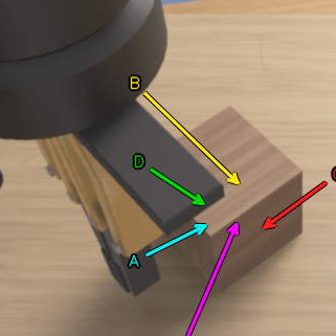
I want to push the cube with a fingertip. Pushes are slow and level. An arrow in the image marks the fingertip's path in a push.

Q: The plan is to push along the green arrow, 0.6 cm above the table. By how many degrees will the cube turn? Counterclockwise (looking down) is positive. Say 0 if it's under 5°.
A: 0
